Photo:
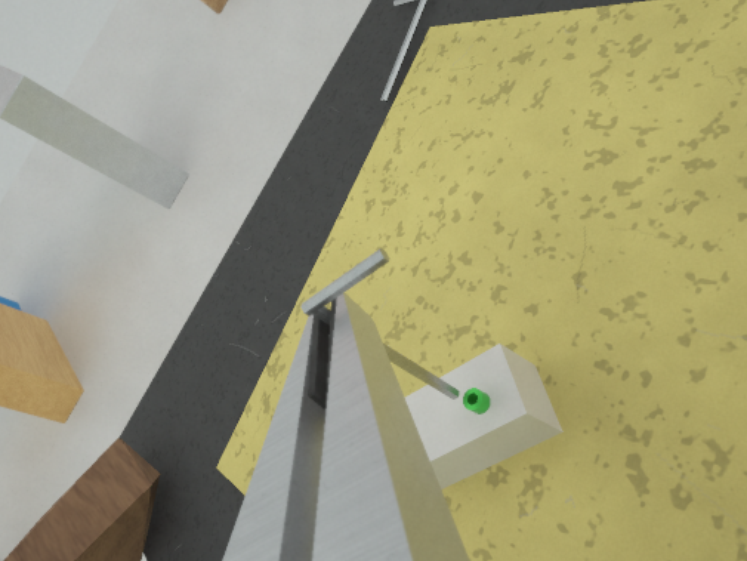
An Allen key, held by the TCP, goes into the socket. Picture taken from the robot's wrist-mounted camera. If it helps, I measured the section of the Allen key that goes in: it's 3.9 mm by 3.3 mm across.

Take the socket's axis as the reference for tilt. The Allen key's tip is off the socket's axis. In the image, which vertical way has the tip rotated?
Down
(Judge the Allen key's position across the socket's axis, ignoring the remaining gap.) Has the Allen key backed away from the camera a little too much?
Yes
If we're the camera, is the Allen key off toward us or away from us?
away from us
